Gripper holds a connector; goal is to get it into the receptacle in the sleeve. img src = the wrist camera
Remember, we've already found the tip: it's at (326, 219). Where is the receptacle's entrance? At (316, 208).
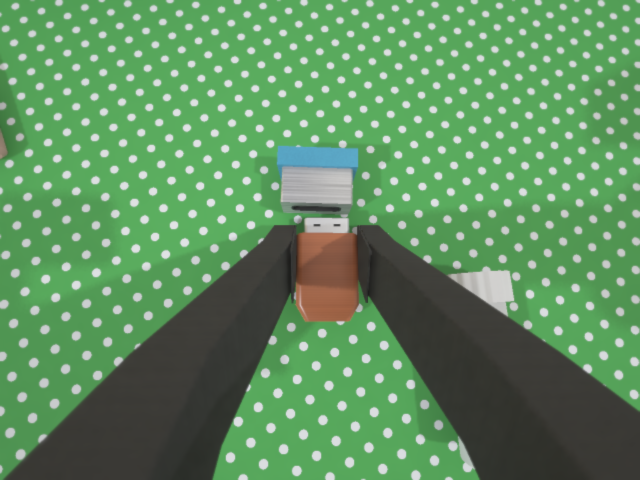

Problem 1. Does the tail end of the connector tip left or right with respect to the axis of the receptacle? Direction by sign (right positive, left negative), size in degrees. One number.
1.5
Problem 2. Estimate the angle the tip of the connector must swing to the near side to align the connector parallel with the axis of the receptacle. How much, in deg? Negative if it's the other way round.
-0.7
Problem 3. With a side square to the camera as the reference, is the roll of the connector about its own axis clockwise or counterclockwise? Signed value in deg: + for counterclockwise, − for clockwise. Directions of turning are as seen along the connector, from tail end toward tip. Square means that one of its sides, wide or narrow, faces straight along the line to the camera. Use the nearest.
-2.8
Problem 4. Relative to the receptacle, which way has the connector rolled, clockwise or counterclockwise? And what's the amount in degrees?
0.0°
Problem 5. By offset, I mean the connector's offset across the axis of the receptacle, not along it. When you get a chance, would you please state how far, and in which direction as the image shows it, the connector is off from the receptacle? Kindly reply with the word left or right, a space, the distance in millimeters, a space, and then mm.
right 4 mm
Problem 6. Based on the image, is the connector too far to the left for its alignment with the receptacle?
No
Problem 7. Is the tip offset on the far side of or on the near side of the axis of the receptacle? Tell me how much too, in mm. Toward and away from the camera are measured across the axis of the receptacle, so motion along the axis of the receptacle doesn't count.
0 mm
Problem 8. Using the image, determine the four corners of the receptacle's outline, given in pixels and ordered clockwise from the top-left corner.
(293, 205), (339, 207), (338, 211), (293, 209)
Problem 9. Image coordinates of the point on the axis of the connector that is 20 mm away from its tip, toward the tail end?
(327, 269)
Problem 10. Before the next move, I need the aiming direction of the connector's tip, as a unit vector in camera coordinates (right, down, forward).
[0.00, -0.99, 0.17]
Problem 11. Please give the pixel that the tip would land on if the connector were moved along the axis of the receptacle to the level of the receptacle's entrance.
(326, 209)
